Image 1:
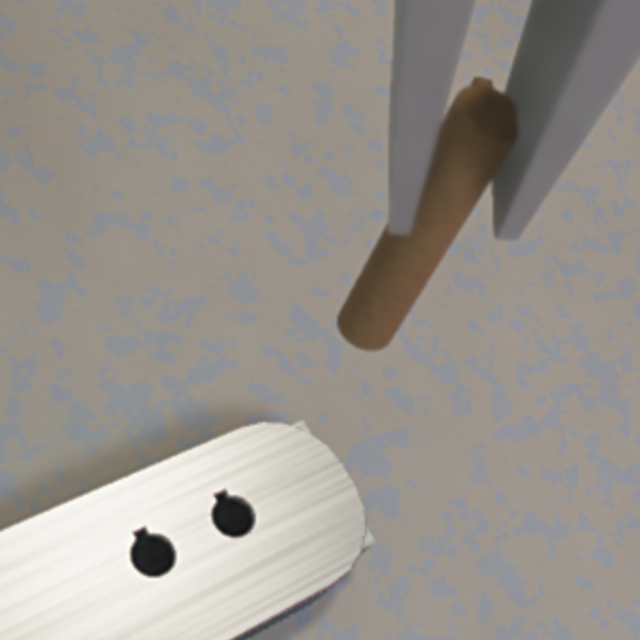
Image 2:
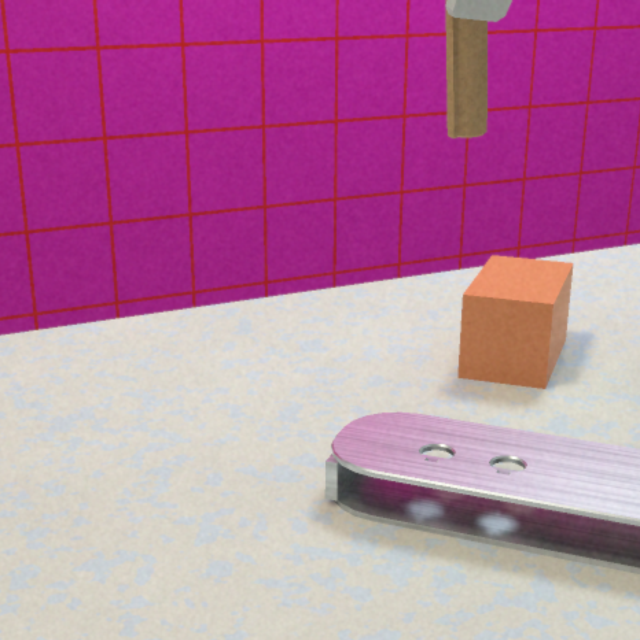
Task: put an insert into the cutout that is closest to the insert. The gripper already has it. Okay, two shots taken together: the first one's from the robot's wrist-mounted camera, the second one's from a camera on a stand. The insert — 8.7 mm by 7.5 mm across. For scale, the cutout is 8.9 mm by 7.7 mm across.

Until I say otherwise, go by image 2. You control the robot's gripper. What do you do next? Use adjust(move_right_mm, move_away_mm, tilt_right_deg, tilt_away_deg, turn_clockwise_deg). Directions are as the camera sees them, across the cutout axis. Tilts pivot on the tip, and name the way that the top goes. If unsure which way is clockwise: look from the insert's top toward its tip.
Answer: adjust(-3.0, 0.6, 4, 5, -32)
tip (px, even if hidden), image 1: (363, 328)
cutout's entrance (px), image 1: (233, 516)
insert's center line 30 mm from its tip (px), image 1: (457, 167)
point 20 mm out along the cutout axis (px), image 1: (264, 475)
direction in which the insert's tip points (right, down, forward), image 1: [-0.34, 0.52, 0.79]
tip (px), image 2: (468, 133)
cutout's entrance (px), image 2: (437, 451)
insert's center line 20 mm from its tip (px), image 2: (468, 32)
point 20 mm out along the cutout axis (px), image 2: (441, 372)
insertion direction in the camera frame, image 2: [-0.01, 0.92, 0.40]
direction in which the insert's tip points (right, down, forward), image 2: [0.07, 0.88, 0.47]
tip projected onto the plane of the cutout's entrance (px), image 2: (450, 453)
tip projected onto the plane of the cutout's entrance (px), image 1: (219, 523)
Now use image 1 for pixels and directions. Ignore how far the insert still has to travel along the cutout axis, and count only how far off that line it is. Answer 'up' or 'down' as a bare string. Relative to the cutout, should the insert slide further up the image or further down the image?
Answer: up
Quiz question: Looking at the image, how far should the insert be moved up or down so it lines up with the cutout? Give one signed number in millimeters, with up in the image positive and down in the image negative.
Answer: +1.8 mm
